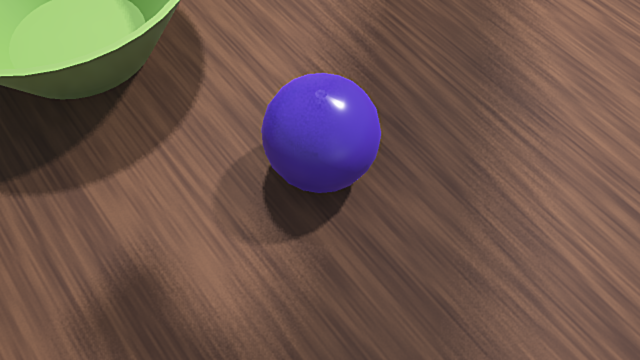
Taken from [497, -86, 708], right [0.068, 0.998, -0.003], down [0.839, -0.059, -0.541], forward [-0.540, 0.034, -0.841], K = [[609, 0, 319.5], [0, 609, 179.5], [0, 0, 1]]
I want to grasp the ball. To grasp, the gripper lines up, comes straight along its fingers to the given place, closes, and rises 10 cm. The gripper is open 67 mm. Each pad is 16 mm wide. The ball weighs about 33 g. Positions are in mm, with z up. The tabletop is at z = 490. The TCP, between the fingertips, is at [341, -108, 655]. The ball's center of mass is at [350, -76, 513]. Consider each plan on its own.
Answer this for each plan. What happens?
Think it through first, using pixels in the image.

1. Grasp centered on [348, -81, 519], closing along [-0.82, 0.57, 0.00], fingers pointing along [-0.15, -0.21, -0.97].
Open fingertips: [260, 181] and [350, 66]
Their height above the table: 29 mm
Way in: clear.
The fingers overlap it by 20 mm from their tips.
Width at the pads: 45 mm
Once gripped, the pads press on it about 10° from head-on.
Weight: about 33 g
Center of mass: [321, 133]
The pads can hold that.
Answer: It's held firmly, and lifts cleanly.

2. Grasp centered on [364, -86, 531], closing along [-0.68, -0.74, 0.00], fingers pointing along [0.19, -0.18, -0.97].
Open fingertips: [228, 93] and [370, 186]
Their height above the table: 41 mm
Way in: clear.
The fingers overlap it by 8 mm from their tips.
They meet a corner or a slope.
That's too steep for friction to hold.
Answer: It slips out of the fingers as they lift.

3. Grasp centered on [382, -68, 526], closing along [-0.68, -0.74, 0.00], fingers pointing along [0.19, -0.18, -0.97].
Open fingertips: [278, 134] and [429, 233]
Their height above the table: 36 mm
Way in: a finger hits the ball at [295, 102].
Answer: A finger hits the ball on the way in.

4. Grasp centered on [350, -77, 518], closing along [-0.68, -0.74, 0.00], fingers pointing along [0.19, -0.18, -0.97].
Open fingertips: [254, 86] and [387, 170]
Their height above the table: 28 mm
Way in: clear.
The fingers overlap it by 19 mm from their tips.
Width at the pads: 45 mm
Once gripped, the pads press on it about 10° from head-on.
Weight: about 33 g
Center of mass: [321, 133]
The pads can hold that.
Answer: It's held firmly, and lifts cleanly.

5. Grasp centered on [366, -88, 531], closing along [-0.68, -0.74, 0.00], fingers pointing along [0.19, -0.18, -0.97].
Open fingertips: [224, 95] and [366, 188]
Their height above the table: 41 mm
Way in: clear.
The fingers overlap it by 6 mm from their tips.
They meet a corner or a slope.
That's too steep for friction to hold.
Answer: It slips out of the fingers as they lift.

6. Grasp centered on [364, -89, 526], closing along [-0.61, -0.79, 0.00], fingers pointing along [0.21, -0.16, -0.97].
Open fingertips: [218, 106] and [366, 187]
Their height above the table: 36 mm
Way in: clear.
The fingers overlap it by 13 mm from their tips.
They meet a corner or a slope.
That's too steep for friction to hold.
Answer: It slips out of the fingers as they lift.

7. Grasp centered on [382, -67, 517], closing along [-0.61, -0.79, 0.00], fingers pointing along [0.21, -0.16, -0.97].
Open fingertips: [278, 154] and [433, 241]
Their height above the table: 27 mm
Way in: a finger hits the ball at [295, 101].
Answer: A finger hits the ball on the way in.
